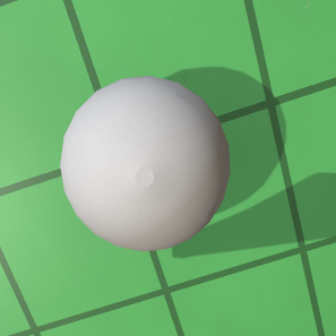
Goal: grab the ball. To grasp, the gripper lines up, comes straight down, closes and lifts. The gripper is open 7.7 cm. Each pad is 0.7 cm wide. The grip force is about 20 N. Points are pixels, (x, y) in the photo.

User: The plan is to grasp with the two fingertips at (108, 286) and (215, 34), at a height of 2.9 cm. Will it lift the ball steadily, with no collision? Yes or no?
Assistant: Yes
